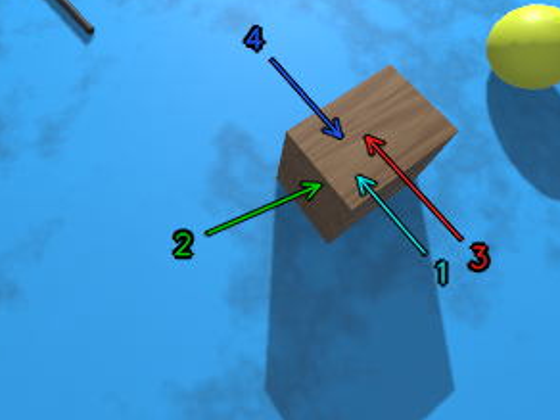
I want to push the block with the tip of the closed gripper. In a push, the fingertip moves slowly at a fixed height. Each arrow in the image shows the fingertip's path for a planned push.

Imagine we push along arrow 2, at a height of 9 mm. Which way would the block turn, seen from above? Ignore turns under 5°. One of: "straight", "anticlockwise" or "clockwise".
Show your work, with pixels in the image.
The push goes from [207, 233] to [319, 184].
In the image, it goes mostly right.
The center of mass is at [358, 156]. Projected to the push's height, it's at [349, 172].
The push's line passes through the center of mass.
Pushing right, through the center of mass, slides it with almost no turn.
Answer: straight
